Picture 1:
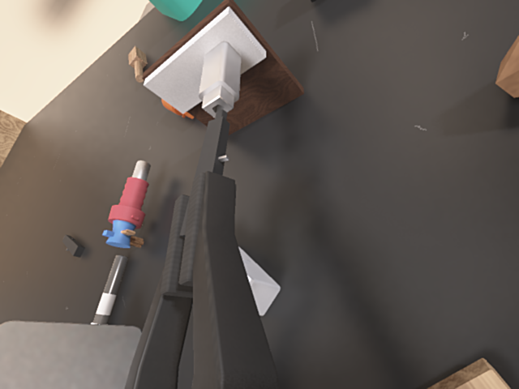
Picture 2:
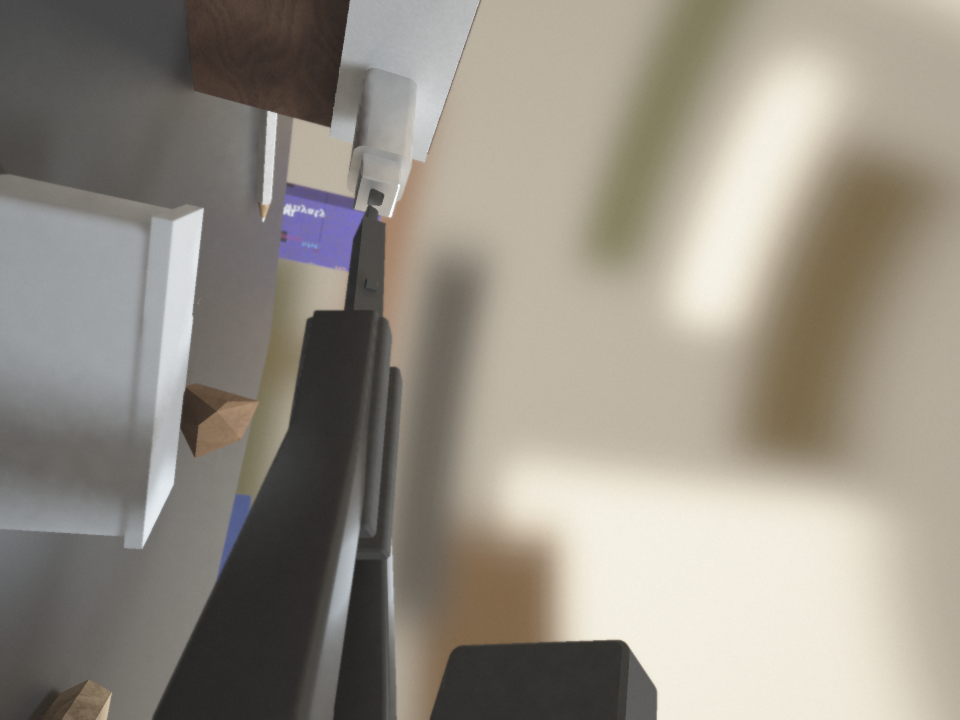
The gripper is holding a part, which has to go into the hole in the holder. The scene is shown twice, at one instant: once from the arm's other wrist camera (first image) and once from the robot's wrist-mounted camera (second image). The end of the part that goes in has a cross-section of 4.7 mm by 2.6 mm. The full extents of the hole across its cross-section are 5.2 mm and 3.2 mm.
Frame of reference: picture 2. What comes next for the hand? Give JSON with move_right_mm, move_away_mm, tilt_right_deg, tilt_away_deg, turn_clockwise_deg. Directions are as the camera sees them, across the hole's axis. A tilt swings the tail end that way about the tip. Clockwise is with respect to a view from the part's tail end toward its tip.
{"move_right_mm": 0.7, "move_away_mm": -1.8, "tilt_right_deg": -1, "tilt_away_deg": 5, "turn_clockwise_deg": -8}
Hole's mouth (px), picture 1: (217, 108)
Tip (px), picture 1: (221, 111)
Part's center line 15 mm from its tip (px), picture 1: (215, 141)
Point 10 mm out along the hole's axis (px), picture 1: (215, 127)
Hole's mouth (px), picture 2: (375, 198)
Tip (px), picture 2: (370, 212)
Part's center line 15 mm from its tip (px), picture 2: (366, 264)
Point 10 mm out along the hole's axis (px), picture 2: (371, 234)
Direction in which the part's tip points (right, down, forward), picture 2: [-0.05, -0.83, 0.55]
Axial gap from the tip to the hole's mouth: 2 mm
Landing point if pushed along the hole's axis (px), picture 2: (371, 203)
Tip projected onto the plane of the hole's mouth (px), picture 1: (221, 107)
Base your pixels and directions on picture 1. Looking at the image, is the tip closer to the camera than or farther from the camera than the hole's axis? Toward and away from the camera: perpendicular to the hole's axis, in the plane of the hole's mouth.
Closer
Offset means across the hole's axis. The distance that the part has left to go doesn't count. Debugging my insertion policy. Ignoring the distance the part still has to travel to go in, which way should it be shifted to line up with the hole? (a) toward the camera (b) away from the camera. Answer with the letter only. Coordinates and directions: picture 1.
b
